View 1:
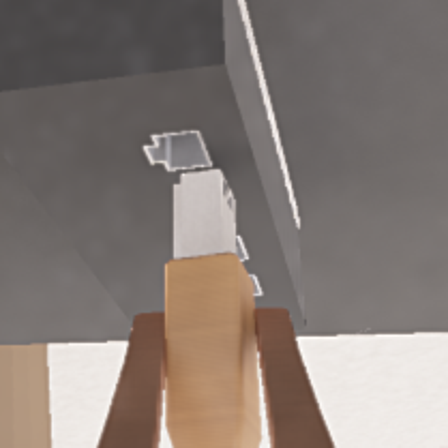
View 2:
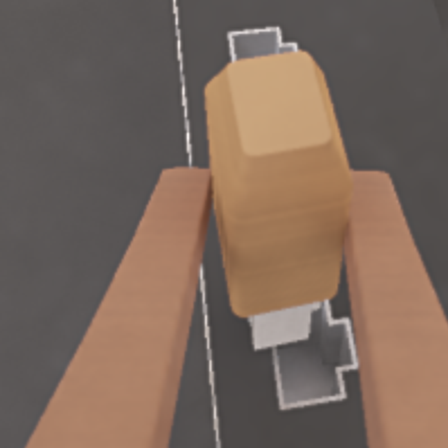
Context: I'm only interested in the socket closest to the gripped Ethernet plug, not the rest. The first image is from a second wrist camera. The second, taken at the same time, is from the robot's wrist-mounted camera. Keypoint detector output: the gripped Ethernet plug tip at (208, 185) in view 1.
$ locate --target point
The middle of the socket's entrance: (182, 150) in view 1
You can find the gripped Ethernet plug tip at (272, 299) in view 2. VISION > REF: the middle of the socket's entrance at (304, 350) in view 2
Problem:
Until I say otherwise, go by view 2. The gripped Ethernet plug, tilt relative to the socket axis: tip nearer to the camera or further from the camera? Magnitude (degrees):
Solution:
0 deg
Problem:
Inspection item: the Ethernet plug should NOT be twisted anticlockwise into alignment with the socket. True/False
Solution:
True
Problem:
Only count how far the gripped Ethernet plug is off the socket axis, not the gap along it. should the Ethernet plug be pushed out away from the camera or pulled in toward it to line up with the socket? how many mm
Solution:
pulled in toward the camera, 4.8 mm
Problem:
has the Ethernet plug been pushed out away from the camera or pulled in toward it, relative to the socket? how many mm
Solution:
pushed out away from the camera, 4.8 mm
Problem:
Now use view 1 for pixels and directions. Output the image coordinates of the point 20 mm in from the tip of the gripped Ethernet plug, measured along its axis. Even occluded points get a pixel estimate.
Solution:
(211, 302)
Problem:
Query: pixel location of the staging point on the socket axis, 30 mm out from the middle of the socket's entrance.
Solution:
(184, 332)
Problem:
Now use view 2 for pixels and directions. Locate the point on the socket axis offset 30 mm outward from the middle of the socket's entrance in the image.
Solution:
(315, 245)
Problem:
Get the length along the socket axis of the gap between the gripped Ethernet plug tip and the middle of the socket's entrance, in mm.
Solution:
4.1
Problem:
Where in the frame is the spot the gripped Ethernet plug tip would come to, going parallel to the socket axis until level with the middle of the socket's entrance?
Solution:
(272, 311)
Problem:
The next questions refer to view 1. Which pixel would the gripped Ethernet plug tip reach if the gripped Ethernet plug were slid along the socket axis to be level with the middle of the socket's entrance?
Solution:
(207, 163)
